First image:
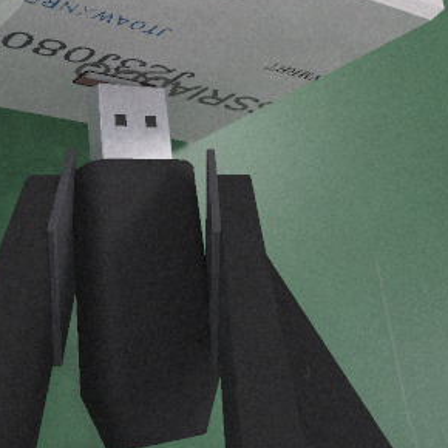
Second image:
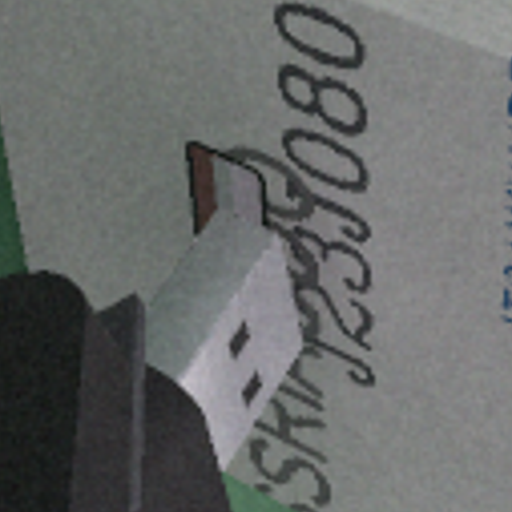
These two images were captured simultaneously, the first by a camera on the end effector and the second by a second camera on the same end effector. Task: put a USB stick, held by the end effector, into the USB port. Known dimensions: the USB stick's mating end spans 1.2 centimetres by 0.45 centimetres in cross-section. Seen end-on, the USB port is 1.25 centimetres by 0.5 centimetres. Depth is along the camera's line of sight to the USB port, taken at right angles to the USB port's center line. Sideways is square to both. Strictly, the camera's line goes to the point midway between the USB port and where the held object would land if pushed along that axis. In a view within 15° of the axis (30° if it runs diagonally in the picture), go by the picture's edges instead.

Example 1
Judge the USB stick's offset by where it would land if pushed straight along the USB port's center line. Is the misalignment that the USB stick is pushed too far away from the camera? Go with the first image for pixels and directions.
No
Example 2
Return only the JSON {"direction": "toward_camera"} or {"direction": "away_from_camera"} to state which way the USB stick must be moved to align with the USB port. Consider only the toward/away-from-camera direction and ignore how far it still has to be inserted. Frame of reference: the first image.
{"direction": "away_from_camera"}
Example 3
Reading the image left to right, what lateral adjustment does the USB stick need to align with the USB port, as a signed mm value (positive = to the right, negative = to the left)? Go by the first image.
-2 mm
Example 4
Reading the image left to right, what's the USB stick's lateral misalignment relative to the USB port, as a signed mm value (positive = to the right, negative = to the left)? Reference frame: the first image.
+2 mm
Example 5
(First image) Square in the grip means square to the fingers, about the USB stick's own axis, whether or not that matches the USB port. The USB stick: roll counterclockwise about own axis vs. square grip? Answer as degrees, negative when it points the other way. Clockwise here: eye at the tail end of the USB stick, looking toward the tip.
-32
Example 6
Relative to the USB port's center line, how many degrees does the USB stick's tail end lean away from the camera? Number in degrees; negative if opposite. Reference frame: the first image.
3
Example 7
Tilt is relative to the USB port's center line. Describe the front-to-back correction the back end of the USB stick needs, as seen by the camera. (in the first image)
Leaning toward the camera
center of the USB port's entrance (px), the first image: (115, 84)
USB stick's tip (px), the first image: (125, 89)
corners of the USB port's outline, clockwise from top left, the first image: (74, 81), (88, 71), (155, 86), (140, 96)
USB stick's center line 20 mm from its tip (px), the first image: (137, 223)
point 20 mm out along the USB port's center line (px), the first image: (111, 211)
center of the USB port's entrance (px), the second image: (231, 227)
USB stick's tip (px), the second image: (263, 276)
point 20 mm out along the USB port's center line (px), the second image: (40, 466)
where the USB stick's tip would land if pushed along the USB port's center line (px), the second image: (283, 250)
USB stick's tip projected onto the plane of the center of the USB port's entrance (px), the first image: (126, 75)
